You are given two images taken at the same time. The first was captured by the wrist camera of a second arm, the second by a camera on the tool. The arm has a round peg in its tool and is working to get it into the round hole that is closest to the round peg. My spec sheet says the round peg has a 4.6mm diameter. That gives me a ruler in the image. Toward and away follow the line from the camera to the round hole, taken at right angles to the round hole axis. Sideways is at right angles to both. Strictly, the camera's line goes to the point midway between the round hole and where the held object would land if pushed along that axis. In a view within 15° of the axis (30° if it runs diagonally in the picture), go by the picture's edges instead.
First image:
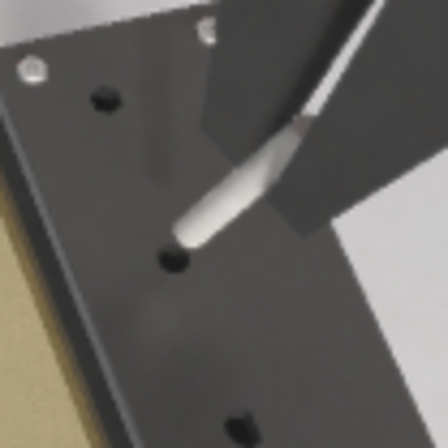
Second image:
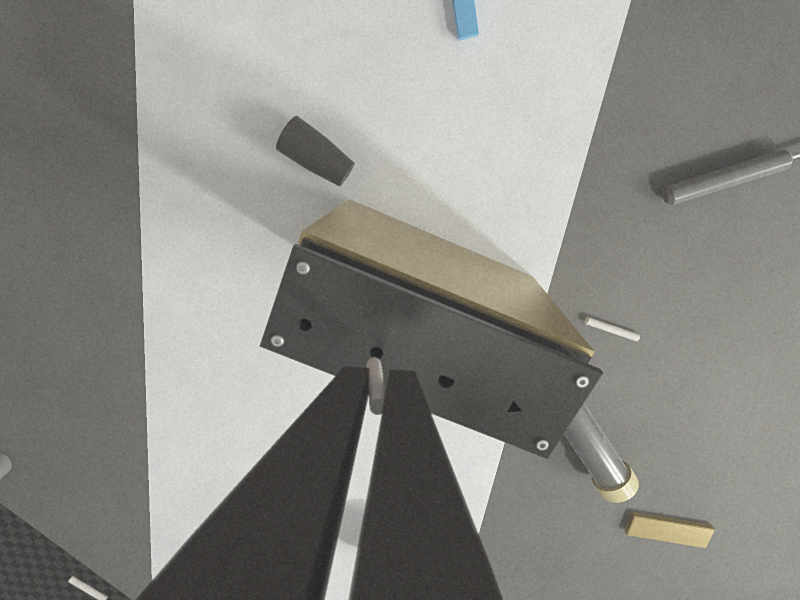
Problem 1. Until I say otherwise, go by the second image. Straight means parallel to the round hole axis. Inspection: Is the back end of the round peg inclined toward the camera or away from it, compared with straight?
The back end is inclined 10° toward the camera.
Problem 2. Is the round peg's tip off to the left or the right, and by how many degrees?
The left, 6°
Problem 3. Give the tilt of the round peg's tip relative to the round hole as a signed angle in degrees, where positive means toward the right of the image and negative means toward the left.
-6°
